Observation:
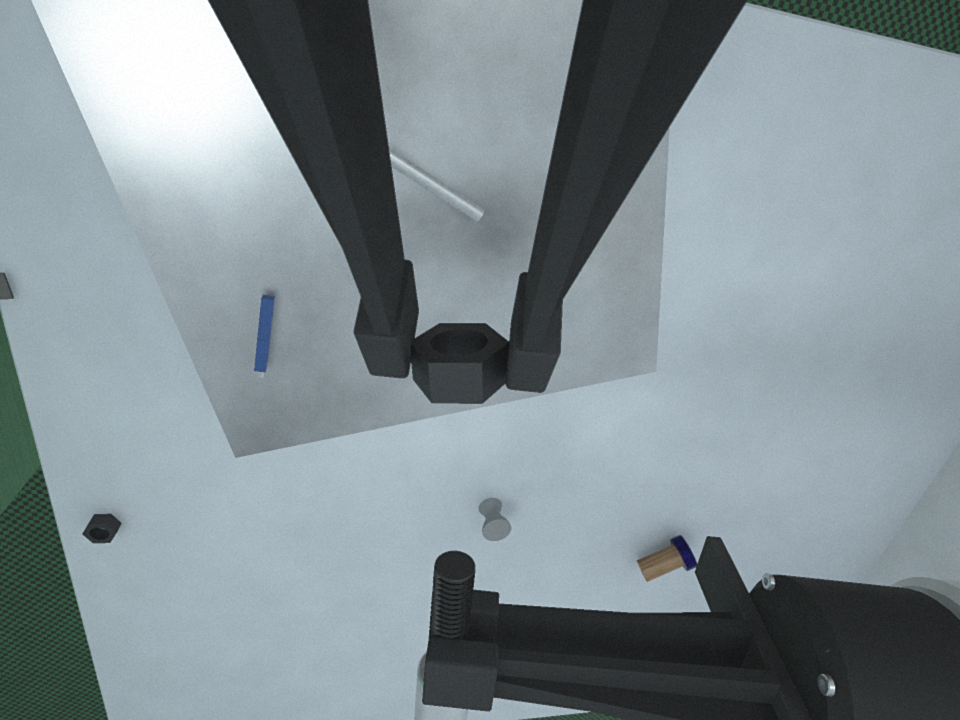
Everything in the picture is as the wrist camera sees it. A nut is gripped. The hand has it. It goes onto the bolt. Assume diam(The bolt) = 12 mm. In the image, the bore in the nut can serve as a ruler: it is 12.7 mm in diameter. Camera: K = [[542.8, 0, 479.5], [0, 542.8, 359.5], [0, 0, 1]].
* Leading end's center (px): (460, 381)
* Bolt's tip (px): (455, 564)
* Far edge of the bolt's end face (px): (456, 549)
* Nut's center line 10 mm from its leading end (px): (459, 342)
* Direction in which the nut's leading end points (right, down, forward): [0.02, 0.88, 0.48]
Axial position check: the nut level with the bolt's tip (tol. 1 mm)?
No
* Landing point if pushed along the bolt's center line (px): (444, 572)
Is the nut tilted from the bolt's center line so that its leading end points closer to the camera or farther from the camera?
Farther
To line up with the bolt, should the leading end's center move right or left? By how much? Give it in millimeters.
2.8 mm right
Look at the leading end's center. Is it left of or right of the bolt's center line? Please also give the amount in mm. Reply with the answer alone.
2.8 mm left
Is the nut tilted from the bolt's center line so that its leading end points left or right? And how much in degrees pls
7° right
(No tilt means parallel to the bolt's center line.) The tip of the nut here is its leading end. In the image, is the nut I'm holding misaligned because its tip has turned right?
Yes
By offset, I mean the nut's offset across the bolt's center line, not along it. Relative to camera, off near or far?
Near
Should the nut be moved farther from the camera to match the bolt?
Yes
